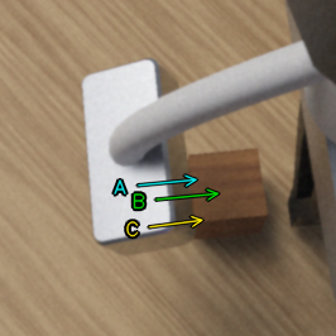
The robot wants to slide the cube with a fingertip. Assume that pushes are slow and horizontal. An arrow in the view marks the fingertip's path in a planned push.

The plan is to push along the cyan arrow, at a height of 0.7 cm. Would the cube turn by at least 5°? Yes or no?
Yes
